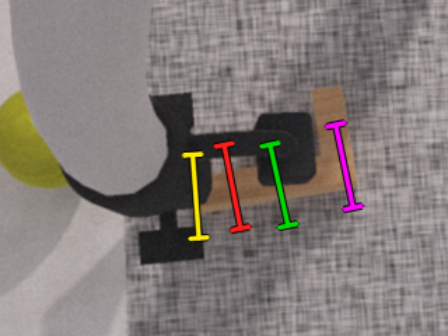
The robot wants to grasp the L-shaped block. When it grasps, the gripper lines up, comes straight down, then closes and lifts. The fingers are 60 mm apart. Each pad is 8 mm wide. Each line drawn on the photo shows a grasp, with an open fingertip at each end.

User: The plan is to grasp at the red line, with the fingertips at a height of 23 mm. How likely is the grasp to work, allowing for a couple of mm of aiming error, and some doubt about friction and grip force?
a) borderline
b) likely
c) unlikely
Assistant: b
